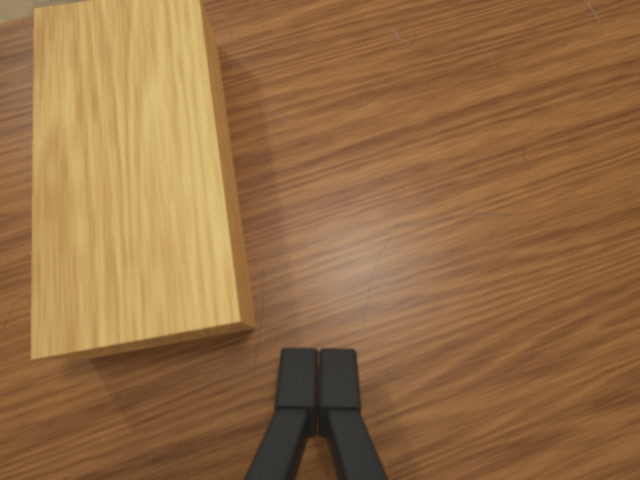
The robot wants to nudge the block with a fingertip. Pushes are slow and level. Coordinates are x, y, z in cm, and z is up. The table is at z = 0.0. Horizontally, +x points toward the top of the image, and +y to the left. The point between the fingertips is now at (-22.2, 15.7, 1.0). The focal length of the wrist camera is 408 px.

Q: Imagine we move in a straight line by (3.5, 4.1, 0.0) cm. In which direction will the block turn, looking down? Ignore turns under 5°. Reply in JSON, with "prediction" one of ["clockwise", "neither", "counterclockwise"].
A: {"prediction": "clockwise"}

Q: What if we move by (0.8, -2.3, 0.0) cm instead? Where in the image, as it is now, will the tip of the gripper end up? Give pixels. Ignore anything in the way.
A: (402, 332)

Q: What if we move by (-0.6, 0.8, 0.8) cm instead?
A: (286, 389)

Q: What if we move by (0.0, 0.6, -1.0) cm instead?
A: (298, 362)

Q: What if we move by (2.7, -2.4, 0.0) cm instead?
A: (401, 265)
